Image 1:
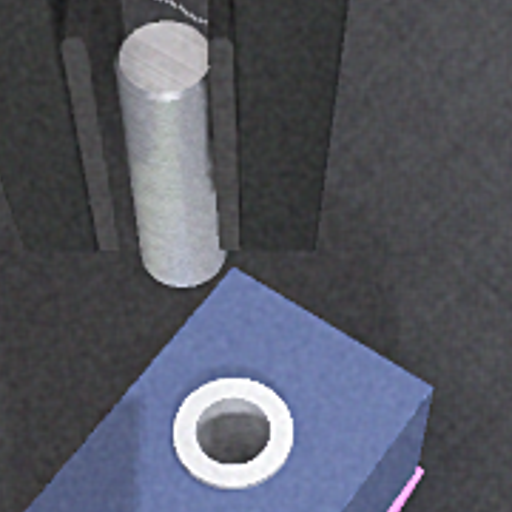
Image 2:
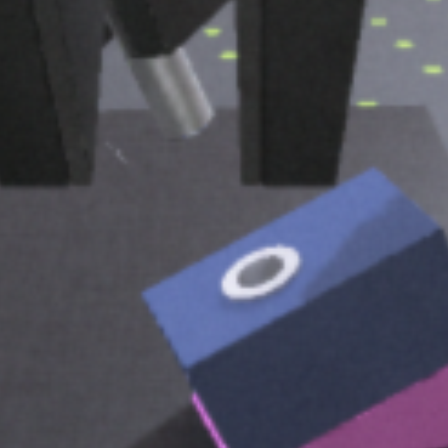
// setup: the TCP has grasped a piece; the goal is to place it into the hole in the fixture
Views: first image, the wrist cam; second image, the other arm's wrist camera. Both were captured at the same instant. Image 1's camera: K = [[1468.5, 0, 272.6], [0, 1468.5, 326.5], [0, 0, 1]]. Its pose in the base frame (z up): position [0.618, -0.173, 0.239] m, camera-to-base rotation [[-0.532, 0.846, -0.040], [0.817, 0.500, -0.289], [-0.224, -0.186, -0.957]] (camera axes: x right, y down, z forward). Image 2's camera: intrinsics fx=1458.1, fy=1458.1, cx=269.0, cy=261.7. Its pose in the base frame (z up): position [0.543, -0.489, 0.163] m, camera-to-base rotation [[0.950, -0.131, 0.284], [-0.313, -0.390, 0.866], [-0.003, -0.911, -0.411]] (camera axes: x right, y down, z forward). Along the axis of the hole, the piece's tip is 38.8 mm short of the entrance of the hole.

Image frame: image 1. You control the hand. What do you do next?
Move the piece 4.6 mm right and 5.3 mm closer to the camera. Then push it straight in.
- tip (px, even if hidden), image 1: (184, 253)
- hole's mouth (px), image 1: (233, 431)
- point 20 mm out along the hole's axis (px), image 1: (229, 363)
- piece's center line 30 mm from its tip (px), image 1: (168, 94)
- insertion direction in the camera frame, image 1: [0.00, 0.50, 0.87]
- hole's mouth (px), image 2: (260, 271)
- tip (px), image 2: (188, 125)
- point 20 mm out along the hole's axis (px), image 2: (222, 192)
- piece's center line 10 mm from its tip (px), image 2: (167, 80)
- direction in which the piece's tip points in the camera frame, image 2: [0.37, 0.79, 0.49]
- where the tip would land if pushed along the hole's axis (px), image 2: (266, 287)
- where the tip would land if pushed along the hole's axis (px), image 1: (198, 400)
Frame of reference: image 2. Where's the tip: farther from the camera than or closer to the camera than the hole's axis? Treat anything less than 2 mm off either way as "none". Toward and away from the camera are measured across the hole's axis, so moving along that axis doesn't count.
closer
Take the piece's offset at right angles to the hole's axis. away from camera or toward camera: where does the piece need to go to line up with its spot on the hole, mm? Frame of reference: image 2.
away from camera, 7.0 mm
